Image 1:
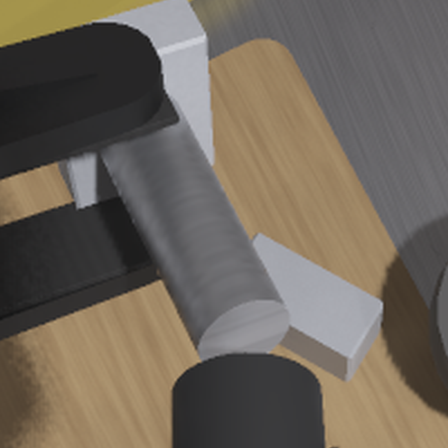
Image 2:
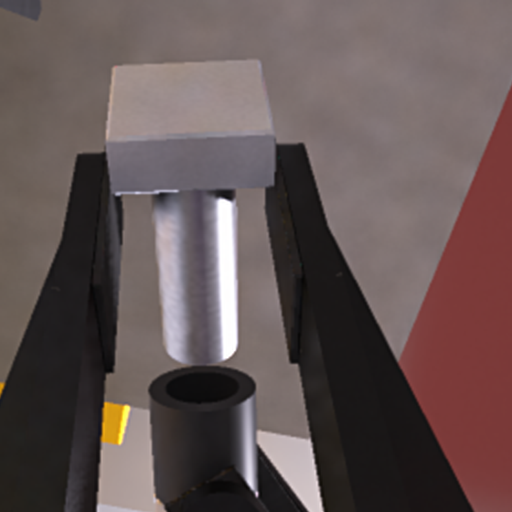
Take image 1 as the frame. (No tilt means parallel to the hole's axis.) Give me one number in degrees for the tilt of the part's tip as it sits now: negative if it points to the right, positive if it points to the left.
-21.0°
